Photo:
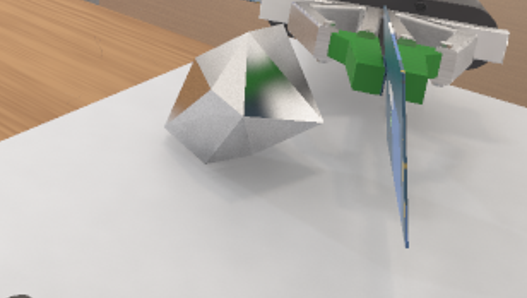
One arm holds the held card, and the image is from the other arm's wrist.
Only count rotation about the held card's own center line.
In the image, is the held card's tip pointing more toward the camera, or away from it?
Toward
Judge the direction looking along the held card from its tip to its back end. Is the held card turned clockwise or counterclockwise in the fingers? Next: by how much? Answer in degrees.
Counterclockwise, 11°
